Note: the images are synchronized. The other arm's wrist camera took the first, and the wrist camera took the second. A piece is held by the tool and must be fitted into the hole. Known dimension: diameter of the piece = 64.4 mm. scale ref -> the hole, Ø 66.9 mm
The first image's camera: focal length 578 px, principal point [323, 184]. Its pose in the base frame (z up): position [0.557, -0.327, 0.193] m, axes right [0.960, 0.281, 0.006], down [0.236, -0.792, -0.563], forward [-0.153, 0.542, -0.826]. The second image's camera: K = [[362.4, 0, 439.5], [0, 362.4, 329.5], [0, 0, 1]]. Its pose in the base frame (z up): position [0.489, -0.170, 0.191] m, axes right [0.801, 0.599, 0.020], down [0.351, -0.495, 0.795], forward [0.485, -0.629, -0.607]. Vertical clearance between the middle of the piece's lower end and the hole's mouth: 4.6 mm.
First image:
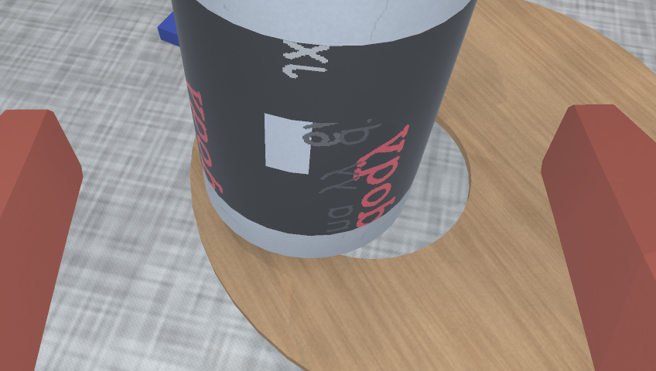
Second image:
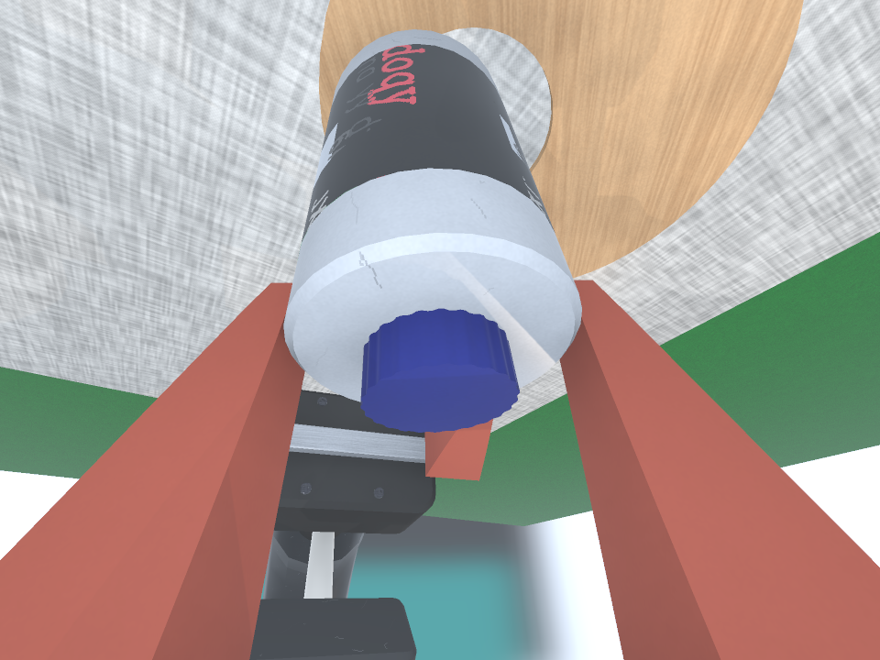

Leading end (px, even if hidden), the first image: [308, 168]
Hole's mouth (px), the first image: [367, 166]
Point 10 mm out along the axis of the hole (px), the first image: [369, 147]
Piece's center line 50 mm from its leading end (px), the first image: [317, 49]
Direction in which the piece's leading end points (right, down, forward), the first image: [-0.07, 0.56, 0.83]
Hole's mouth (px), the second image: [467, 133]
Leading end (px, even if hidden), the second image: [418, 132]
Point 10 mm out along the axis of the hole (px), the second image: [469, 145]
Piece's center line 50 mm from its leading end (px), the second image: [424, 212]
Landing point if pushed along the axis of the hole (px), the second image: [418, 126]
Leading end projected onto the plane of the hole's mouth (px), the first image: [308, 177]
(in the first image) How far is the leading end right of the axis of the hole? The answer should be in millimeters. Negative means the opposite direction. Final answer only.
-19.0
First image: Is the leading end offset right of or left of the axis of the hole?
Left
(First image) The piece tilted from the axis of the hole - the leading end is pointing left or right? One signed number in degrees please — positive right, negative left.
-4
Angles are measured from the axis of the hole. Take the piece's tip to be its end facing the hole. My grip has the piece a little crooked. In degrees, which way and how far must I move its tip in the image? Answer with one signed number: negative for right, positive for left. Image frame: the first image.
-4°
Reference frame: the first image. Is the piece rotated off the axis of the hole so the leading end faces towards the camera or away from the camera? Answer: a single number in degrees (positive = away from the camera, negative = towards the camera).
0
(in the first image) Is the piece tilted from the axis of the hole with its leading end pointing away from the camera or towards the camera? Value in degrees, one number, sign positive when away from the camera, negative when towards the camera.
0
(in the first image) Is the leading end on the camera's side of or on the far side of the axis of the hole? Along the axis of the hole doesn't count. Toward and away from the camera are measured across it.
Camera's side
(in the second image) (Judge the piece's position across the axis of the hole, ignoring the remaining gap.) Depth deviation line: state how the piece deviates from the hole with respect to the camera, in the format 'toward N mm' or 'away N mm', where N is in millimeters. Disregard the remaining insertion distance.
toward 3.9 mm
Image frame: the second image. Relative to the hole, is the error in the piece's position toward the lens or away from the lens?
Toward the lens
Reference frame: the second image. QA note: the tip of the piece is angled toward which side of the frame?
Left
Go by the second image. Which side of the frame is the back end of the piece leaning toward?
Right
